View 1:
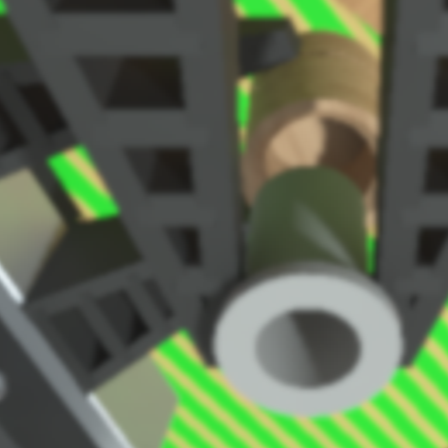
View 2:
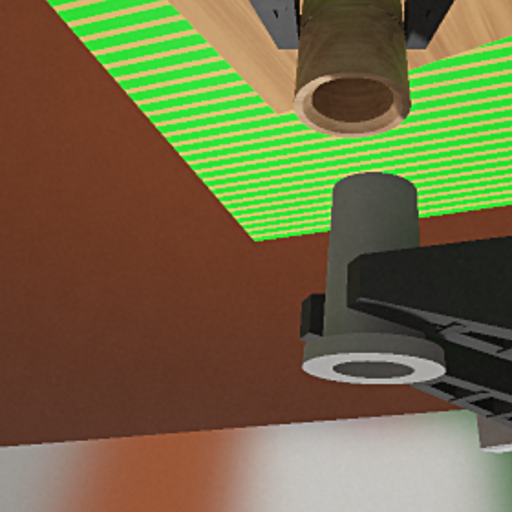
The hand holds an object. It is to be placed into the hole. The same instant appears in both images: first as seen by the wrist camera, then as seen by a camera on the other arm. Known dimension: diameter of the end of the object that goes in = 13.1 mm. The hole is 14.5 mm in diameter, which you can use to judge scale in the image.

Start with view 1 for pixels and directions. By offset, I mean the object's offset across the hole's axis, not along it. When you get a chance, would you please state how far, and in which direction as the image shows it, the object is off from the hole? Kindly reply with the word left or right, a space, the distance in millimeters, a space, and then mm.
left 1.4 mm
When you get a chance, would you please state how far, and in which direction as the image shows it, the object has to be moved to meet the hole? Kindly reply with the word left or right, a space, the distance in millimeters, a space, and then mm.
right 1.4 mm
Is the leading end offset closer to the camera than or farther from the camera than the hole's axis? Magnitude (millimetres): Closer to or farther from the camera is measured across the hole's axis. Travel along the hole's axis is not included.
Closer, 3.1 mm
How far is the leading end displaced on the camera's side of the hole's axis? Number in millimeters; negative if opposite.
3.1
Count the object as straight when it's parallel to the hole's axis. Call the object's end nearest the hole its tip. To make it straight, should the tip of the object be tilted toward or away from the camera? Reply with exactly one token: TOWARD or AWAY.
AWAY
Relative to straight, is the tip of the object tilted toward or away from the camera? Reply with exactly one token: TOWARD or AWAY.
TOWARD
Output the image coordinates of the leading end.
(308, 215)
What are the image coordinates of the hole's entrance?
(320, 174)
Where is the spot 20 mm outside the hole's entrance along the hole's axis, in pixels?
(321, 259)
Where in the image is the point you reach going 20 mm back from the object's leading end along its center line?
(308, 327)
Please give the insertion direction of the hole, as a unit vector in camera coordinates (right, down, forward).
[0.01, -0.60, 0.80]
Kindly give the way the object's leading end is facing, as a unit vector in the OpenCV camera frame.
[0.01, -0.63, 0.78]
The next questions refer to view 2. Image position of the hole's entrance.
(352, 107)
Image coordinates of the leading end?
(374, 192)
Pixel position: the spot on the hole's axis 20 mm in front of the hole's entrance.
(352, 220)
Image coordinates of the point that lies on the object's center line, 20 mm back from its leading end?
(373, 339)
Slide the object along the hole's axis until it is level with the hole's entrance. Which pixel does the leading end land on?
(372, 107)
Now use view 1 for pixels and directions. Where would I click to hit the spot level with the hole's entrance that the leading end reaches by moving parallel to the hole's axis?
(308, 152)
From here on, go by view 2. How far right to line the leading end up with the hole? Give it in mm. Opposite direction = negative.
-3.4
